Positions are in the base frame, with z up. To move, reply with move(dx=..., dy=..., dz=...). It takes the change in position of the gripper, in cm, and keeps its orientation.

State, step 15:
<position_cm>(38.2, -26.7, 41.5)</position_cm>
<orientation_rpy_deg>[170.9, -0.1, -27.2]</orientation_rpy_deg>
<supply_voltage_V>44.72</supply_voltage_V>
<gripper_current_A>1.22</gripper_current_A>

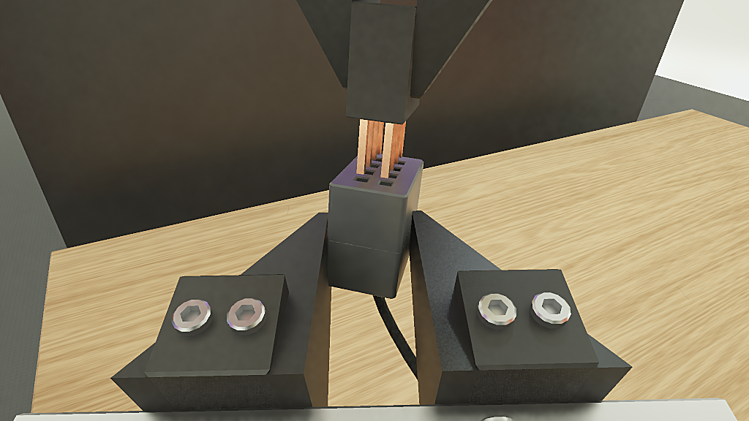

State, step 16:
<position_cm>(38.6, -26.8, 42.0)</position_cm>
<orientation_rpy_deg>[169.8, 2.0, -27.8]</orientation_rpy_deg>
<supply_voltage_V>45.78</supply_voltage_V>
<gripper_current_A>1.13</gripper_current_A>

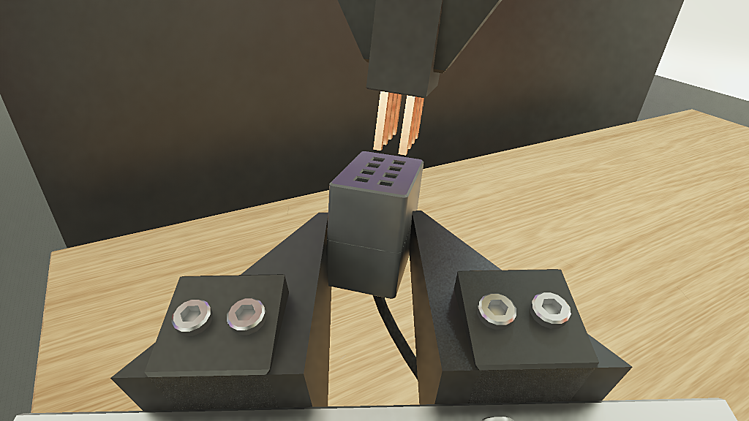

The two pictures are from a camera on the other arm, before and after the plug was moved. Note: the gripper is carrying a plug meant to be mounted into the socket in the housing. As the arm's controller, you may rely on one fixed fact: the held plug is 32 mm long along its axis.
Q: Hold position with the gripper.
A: move(dx=0.0, dy=0.0, dz=0.0)

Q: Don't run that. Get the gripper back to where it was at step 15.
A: move(dx=-0.4, dy=0.1, dz=-0.5)
